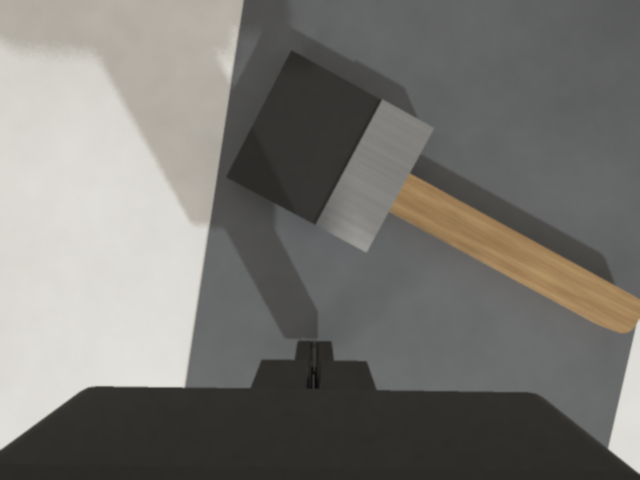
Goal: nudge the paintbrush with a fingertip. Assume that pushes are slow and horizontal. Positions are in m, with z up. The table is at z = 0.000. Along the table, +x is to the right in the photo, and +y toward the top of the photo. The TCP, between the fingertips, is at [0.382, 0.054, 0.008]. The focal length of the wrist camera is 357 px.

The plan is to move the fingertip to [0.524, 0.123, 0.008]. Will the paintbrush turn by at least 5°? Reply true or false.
true

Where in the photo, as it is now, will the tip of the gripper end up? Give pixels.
[622, 208]

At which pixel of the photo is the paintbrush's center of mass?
[397, 192]

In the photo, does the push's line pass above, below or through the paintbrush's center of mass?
Below it
